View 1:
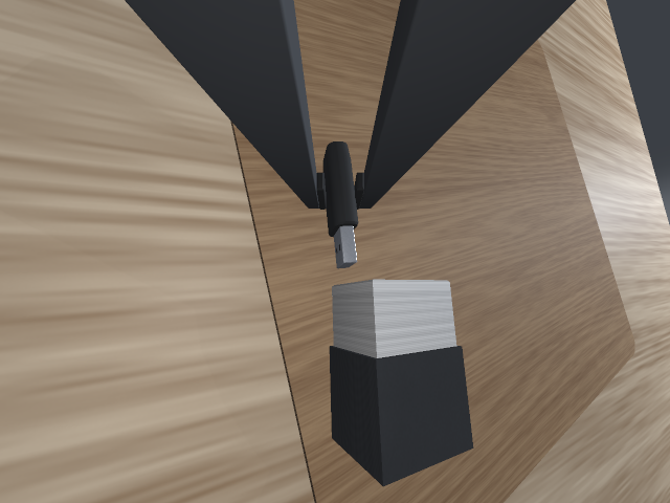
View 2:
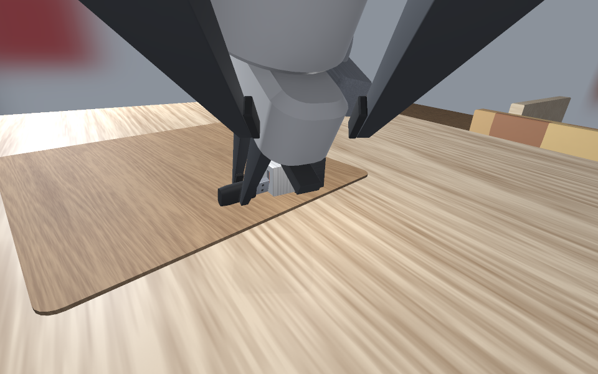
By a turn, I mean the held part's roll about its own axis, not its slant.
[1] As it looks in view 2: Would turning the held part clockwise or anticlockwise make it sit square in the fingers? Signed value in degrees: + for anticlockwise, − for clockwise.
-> -10
